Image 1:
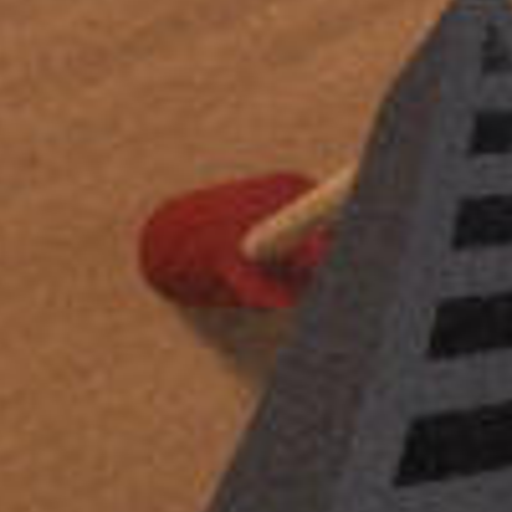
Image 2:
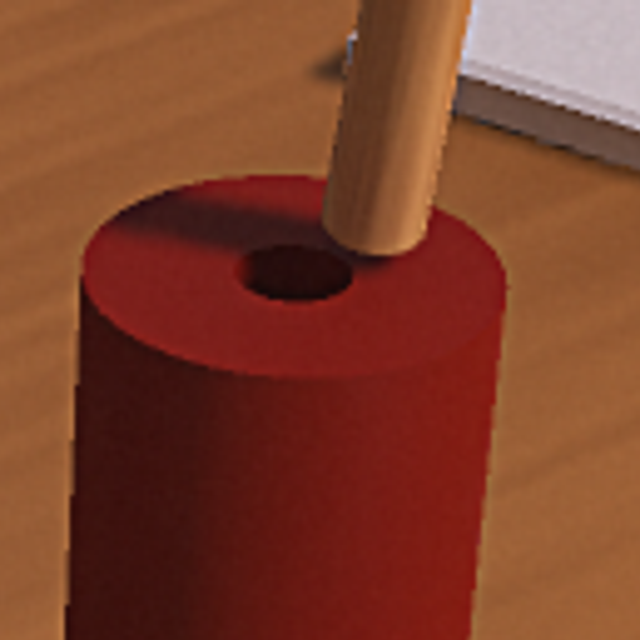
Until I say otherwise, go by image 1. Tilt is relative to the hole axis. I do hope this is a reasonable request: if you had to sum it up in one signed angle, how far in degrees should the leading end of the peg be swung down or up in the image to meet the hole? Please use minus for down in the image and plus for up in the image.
+12°
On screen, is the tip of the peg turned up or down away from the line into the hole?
down
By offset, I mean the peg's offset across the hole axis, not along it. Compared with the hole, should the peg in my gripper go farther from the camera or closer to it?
It should go farther from the camera.
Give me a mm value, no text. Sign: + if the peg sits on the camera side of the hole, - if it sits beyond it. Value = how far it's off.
3.4
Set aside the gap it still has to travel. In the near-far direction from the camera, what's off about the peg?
It's too near the camera.
